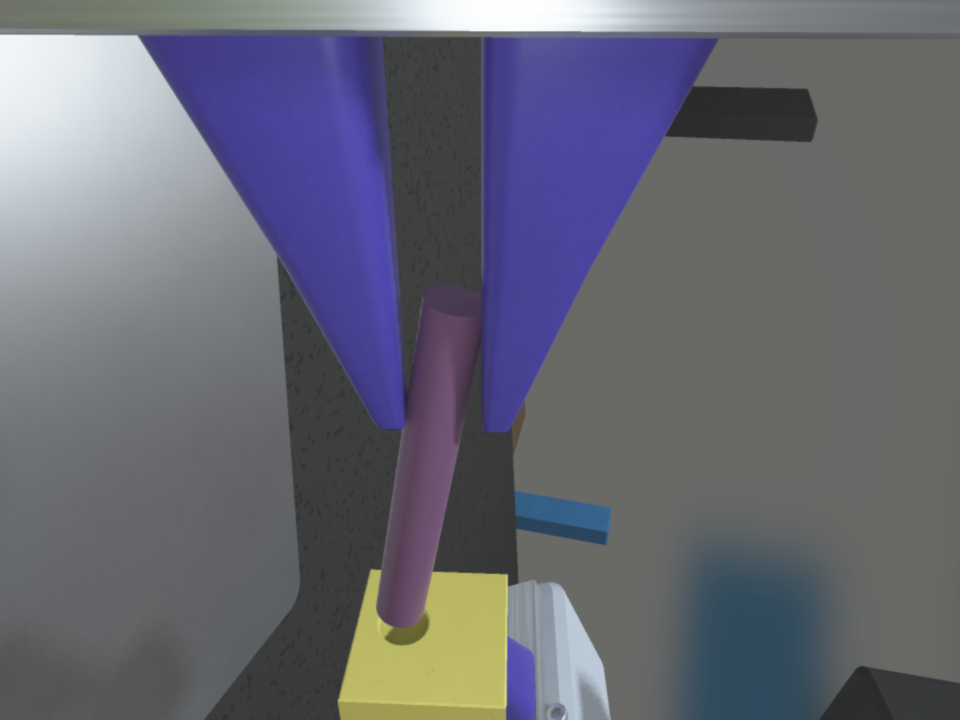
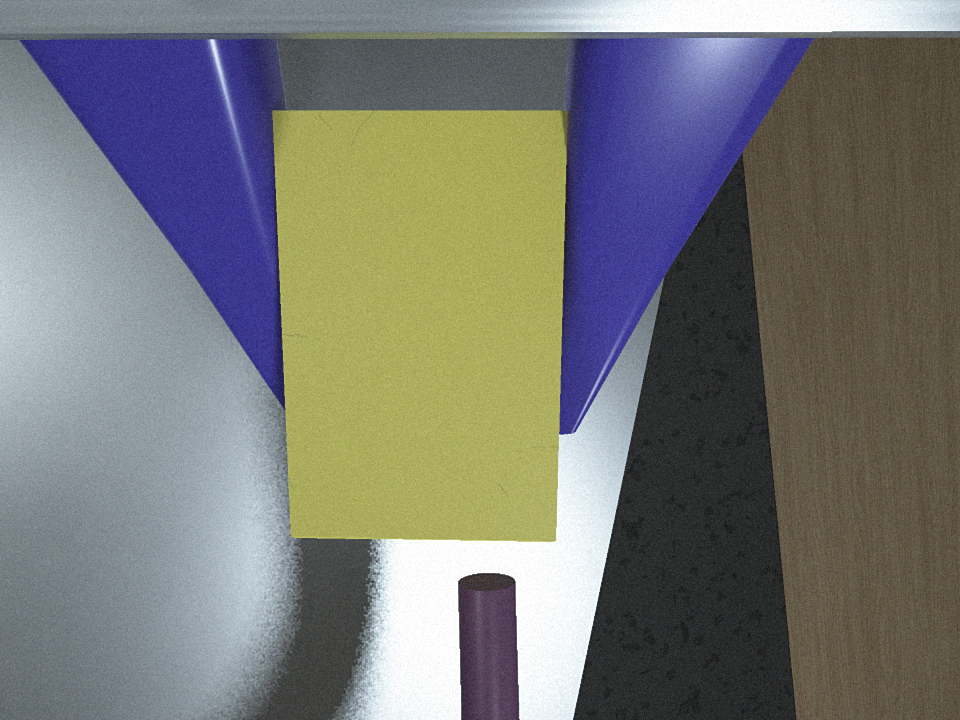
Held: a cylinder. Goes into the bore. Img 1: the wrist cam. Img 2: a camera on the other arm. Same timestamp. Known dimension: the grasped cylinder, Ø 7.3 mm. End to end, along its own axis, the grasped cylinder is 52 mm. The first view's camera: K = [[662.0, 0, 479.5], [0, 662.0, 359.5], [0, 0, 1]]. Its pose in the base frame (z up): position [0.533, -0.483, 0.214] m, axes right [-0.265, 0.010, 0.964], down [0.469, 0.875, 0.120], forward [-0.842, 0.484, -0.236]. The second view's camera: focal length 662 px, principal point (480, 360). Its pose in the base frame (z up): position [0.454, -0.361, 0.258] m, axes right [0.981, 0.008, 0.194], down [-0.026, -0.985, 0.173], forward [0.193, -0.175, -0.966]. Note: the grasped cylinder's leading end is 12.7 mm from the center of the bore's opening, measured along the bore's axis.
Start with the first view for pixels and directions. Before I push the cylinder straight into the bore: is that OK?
No. Tilt the cylinder's rear end 10° left and 4° away from the camera, pivoting on its tip. Move the cylinder 7.4 mm away from the camera. Then guide it straight in.
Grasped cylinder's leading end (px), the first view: (400, 606)
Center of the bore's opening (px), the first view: (403, 623)
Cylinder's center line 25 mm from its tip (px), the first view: (422, 483)
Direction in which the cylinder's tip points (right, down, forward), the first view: [-0.18, 0.84, 0.52]
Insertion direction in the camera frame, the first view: [0.00, 0.87, 0.49]
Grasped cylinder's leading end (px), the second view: (486, 581)
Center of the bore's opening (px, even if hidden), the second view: (428, 480)
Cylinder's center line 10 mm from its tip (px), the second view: (488, 661)
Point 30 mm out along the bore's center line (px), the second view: (430, 698)
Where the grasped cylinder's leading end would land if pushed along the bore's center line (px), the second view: (487, 484)
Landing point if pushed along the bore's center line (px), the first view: (404, 661)
